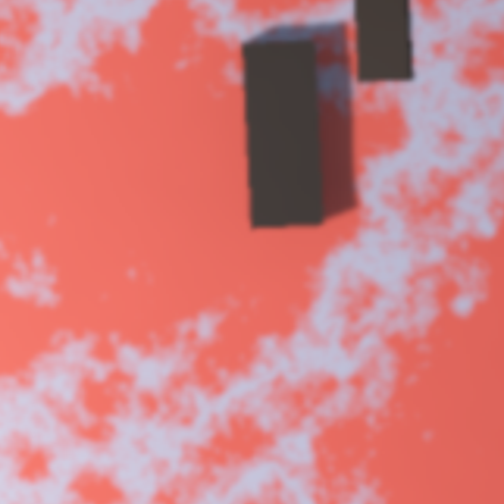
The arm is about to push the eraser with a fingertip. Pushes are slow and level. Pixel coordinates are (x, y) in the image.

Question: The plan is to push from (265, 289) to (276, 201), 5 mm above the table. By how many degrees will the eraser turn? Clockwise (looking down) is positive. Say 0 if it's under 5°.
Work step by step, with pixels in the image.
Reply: In the image, it goes mostly up.
The center of mass is at (282, 133).
The push's line passes through the center of mass.
Pushing up, through the center of mass, slides it with almost no turn.
Answer: 0
